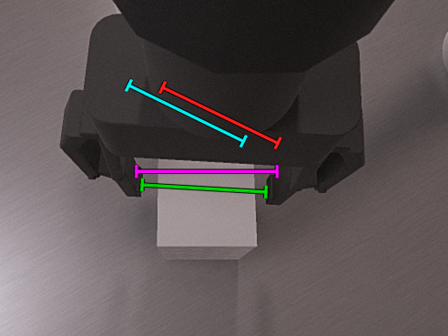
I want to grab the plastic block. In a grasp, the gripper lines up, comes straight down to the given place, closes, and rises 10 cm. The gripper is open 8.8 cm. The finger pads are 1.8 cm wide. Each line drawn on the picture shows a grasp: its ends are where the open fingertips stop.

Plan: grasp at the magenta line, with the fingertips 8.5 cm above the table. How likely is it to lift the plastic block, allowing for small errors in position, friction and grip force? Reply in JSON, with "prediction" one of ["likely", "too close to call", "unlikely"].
{"prediction": "likely"}
